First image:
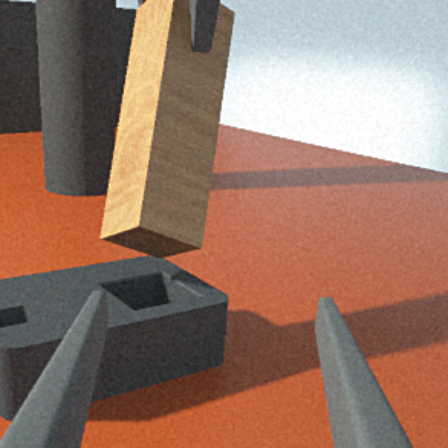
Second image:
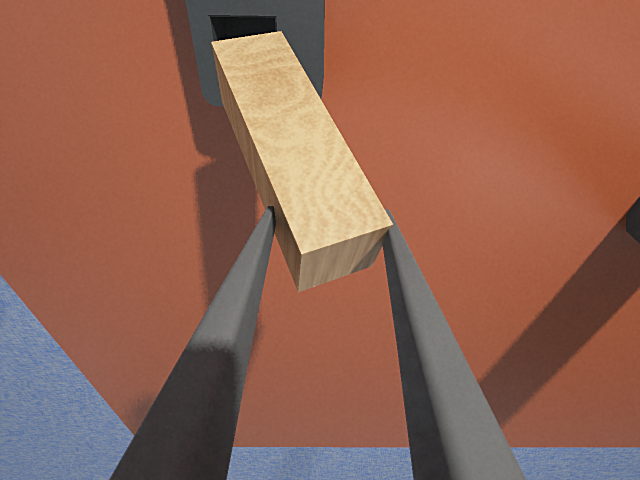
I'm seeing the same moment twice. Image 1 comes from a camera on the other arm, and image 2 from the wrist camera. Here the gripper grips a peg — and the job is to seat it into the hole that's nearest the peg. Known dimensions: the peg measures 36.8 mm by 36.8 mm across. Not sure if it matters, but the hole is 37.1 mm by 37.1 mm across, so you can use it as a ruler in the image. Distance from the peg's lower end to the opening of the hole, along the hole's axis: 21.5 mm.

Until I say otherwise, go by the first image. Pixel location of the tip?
x=150, y=243
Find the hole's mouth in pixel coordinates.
x=149, y=289
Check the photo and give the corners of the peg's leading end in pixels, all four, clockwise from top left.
x=100, y=238, x=138, y=226, x=202, y=248, x=160, y=258
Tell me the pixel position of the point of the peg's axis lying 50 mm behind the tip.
x=164, y=148
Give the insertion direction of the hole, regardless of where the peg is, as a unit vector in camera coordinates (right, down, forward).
[-0.05, 0.89, 0.46]
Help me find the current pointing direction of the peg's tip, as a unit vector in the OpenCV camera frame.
[-0.14, 0.98, -0.13]
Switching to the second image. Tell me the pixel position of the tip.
x=250, y=68
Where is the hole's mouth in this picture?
x=245, y=53
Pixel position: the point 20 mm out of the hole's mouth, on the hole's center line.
x=238, y=60
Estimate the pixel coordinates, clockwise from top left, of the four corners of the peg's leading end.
x=211, y=41, x=281, y=31, x=281, y=90, x=222, y=102
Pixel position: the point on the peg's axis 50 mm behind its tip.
x=280, y=131
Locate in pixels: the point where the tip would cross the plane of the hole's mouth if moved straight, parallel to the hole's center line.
x=256, y=60
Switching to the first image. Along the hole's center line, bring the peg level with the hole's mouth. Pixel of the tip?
x=149, y=284
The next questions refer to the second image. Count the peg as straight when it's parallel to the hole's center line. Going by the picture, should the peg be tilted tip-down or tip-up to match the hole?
tip-down
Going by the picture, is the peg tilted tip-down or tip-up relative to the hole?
tip-up
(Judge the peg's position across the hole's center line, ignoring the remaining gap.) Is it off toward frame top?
No
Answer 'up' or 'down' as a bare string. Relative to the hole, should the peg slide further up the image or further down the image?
up
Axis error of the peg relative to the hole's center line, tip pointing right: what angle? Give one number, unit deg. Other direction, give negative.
-24.1
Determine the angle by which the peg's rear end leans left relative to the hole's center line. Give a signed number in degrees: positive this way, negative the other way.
-24.1
